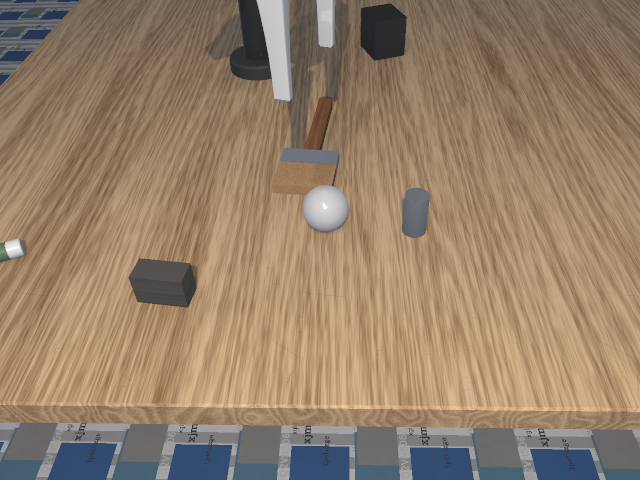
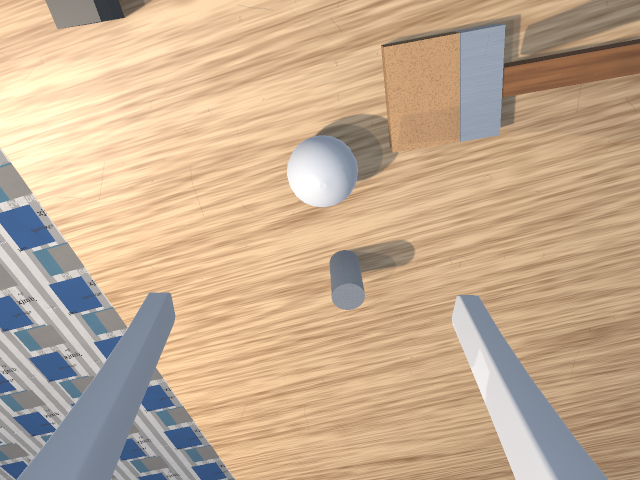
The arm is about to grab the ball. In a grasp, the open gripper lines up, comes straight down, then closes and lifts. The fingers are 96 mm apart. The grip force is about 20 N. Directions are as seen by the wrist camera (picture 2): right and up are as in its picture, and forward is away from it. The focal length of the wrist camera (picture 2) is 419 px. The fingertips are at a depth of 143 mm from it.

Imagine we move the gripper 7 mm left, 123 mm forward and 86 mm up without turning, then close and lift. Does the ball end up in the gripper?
No.
